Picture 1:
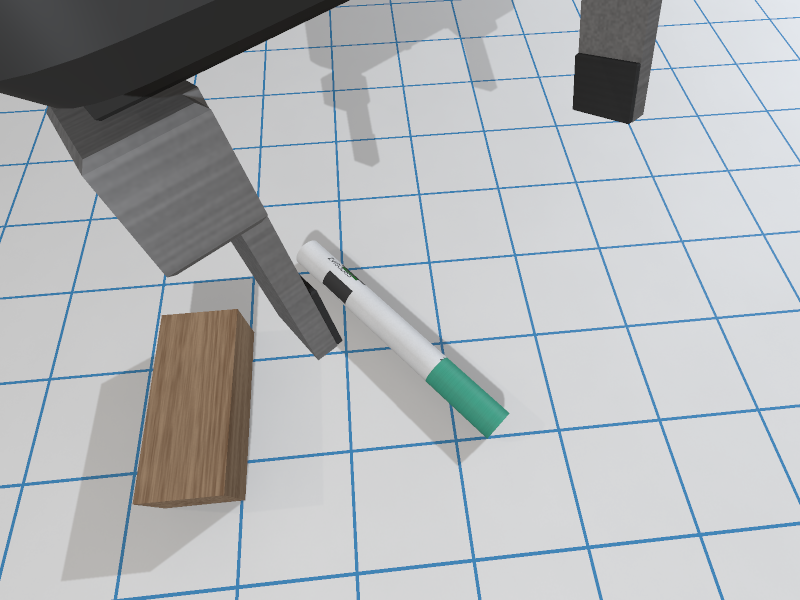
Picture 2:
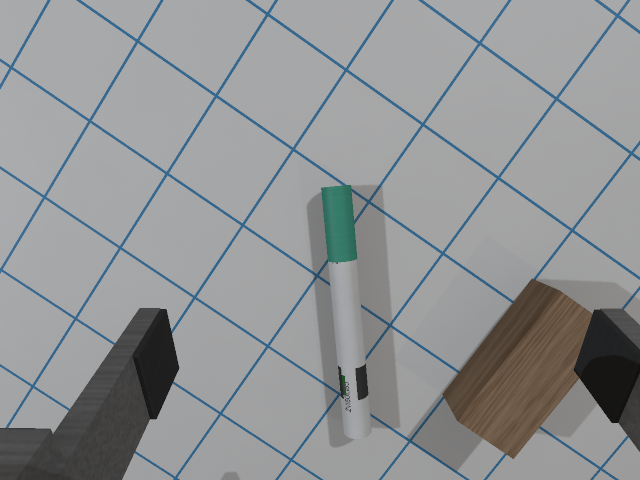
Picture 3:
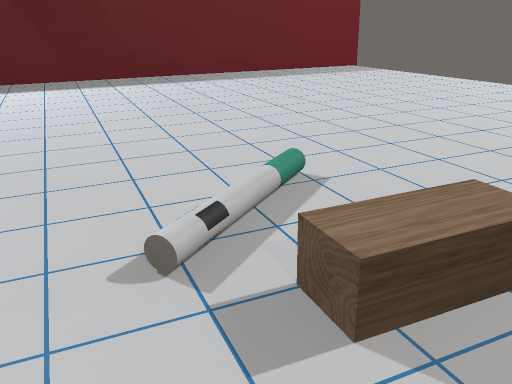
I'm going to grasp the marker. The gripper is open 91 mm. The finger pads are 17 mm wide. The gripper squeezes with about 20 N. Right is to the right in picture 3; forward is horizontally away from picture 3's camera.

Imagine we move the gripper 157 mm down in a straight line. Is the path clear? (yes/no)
no
